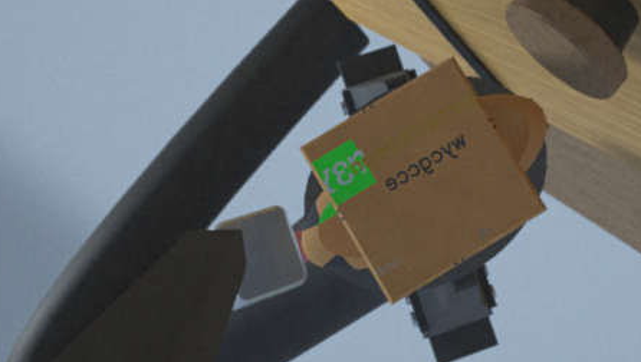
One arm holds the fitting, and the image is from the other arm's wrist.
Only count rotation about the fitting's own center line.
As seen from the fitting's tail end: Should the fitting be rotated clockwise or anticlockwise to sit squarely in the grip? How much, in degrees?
12.2° anticlockwise
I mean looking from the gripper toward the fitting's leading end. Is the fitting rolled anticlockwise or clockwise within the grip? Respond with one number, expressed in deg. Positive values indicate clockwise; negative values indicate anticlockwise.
12.2
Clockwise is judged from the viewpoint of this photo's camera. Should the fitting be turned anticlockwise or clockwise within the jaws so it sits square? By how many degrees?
12.2° clockwise
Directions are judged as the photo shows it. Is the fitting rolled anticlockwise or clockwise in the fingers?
anticlockwise
